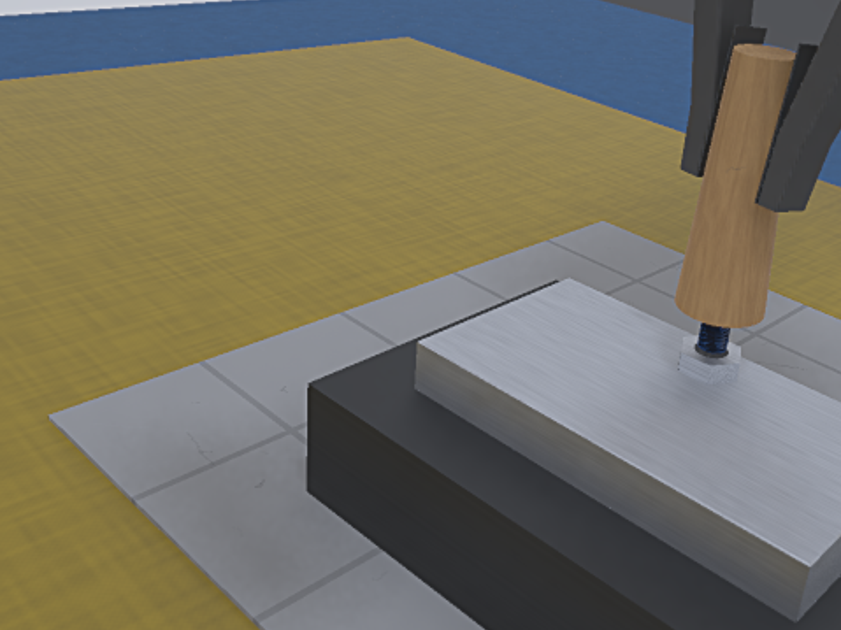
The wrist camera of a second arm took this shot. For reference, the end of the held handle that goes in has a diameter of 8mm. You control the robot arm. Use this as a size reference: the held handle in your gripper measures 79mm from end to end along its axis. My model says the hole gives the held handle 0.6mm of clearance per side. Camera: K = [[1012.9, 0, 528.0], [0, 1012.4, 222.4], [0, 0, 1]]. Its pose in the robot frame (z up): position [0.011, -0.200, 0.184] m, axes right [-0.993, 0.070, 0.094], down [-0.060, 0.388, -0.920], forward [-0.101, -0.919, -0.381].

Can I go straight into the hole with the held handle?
Yes. It's lined up and straight, so guide it straight in.
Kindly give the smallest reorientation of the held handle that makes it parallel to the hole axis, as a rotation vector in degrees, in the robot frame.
[0, 0, 0]
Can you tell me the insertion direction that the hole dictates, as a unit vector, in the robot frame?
[0.00, 0.00, -1.00]
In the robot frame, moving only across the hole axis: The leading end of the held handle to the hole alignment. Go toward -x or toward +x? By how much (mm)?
0 mm
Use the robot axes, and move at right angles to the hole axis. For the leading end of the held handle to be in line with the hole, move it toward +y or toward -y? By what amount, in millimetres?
0 mm
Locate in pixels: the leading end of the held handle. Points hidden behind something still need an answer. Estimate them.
(711, 346)
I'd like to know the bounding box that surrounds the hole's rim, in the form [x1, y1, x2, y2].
[694, 341, 728, 358]
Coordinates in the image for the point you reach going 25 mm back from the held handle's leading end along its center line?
(727, 261)
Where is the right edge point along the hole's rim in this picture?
(728, 353)
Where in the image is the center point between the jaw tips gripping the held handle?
(740, 189)
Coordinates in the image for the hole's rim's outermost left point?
(694, 346)
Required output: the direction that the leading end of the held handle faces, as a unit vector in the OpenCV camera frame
[-0.09, 0.92, 0.38]
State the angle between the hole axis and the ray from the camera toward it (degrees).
62°
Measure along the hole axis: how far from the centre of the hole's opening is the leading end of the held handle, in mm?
1 mm
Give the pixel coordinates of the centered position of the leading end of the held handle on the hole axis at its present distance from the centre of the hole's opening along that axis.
(711, 346)
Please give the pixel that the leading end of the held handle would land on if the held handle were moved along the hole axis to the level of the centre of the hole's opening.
(711, 349)
